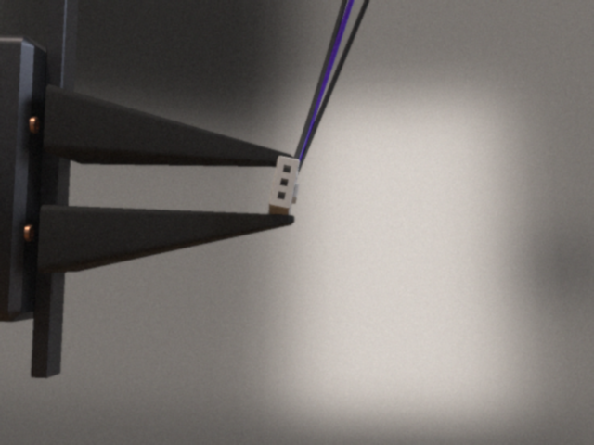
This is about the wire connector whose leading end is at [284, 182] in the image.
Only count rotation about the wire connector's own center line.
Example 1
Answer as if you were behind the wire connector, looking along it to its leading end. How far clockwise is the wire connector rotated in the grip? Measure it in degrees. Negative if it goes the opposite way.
-9

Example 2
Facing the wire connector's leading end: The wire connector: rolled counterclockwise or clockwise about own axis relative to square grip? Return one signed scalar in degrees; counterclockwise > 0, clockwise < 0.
-9
